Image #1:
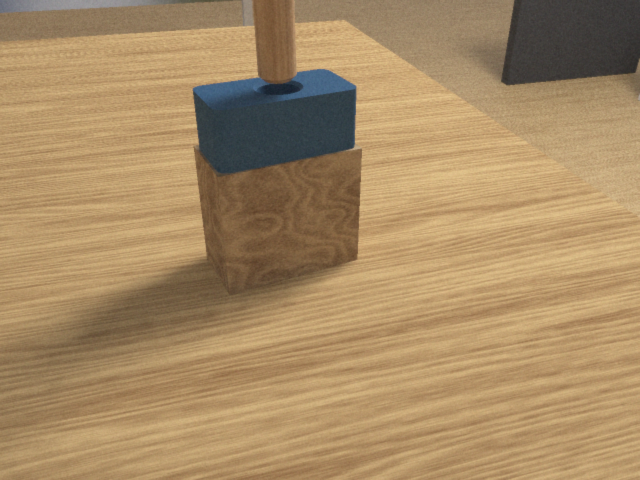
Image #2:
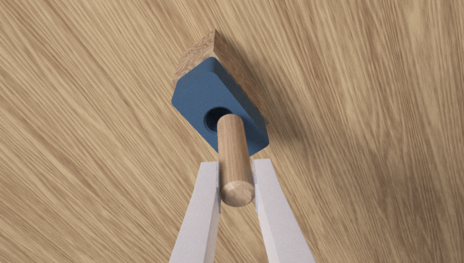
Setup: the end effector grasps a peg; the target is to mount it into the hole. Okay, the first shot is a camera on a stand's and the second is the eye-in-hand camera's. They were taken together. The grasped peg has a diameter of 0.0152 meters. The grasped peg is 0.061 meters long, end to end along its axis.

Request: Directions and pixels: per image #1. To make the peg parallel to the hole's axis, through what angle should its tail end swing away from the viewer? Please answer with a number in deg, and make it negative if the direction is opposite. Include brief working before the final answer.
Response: If it were straight, the peg would be seen about 73° from end-on
It's seen about 71° from end-on
Its tail end leans 73 - 71 = 2° toward the viewer, so its tip points away from the viewer
Answer: 2

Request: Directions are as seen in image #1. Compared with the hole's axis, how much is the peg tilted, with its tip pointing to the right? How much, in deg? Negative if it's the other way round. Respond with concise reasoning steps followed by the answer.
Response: Tip at (277, 78)
20 mm back along its center line: (274, 26)
If it were straight, that would be at (275, 26)
The difference has a component of 0.9 px to the left
At about 2.67 px/mm, that's 0.9 / 2.67 = 0.3 mm
Its tail end leans asin(0.3 / 20) = 1° that way, so its tip points to the right
Answer: 1

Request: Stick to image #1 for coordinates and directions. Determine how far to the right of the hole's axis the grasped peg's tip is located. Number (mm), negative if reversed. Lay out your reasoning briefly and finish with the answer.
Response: Tip at (277, 78), hole at (278, 86)
Gap along the axis ≈ 5.1 mm
Pushed straight in, it lands at (278, 91)
Its miss has a component of 0.3 px to the left
Scale that way ≈ 2.49 px/mm
Offset = 0.3 / 2.49 = 0.1 mm
Answer: -0.1

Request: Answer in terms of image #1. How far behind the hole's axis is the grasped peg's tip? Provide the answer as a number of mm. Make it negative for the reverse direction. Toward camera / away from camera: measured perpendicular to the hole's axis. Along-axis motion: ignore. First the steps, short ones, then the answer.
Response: Image #1: tip at (277, 78), hole at (278, 86)
Image #2: tip at (230, 123), hole at (220, 121)
Let g be the gap along the axis, d the offset away from image #1's camera, and s the offset to the right in image #1
s ≈ -0.1 mm
In image #1 it looks 3.1 mm out along the axis: 0.95 g + 0.3 d = 3.1
In image #2 it looks 5.7 mm across the axis (right is positive): -0.96 d - 0.28 s = 5.7
Solving: g = 5.1 mm, d = -5.9 mm
Answer: -5.9
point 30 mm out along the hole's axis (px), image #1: (275, 9)
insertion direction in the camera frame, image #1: [0.00, 0.85, 0.53]
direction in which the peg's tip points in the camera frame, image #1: [0.01, 0.83, 0.56]
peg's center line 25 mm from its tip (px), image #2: (232, 148)
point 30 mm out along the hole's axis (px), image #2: (219, 150)
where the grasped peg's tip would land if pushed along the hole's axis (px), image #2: (229, 119)
